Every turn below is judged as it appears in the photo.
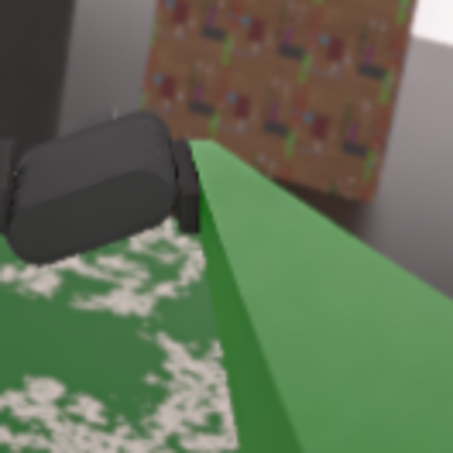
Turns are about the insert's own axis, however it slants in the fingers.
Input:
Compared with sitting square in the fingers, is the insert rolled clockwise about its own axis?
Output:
no
